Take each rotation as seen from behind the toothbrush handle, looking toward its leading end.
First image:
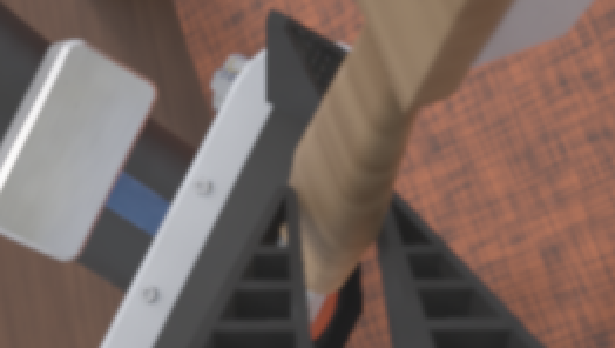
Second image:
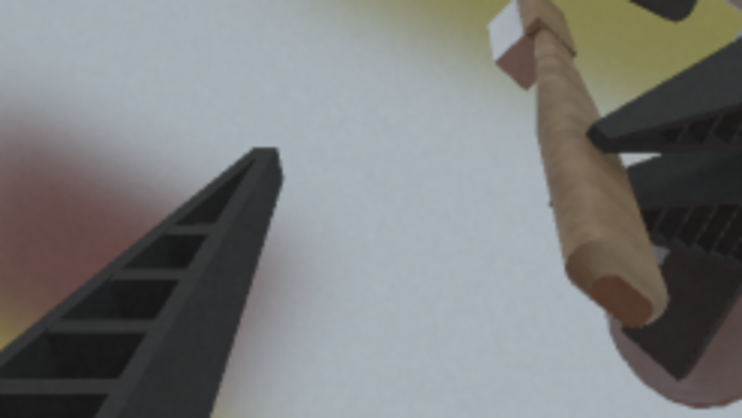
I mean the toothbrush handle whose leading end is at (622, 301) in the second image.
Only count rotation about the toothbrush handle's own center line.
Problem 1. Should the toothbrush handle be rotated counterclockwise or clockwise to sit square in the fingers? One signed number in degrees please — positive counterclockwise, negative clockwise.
-20

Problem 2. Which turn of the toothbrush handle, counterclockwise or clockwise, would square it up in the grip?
Clockwise
